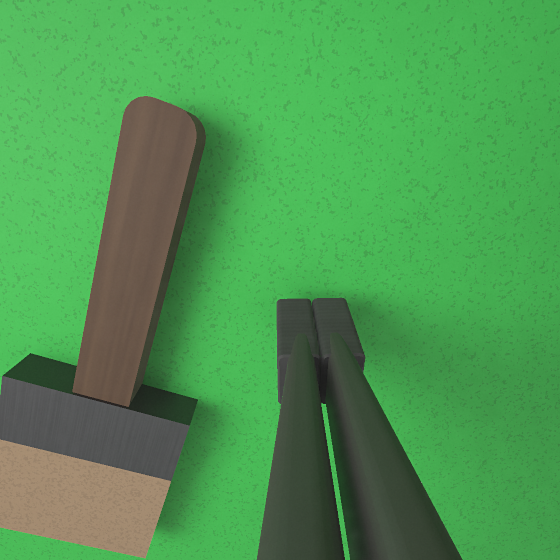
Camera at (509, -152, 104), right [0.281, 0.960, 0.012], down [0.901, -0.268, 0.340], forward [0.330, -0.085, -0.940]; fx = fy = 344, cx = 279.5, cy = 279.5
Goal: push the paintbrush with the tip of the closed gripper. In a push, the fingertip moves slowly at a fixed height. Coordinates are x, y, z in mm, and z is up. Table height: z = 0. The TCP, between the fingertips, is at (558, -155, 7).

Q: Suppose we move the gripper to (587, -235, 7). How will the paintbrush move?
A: It slides, and turns clockwise by about 20° (seen from above).

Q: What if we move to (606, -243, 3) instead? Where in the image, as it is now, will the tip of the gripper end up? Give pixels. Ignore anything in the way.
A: (122, 479)

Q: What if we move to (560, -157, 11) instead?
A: (306, 335)
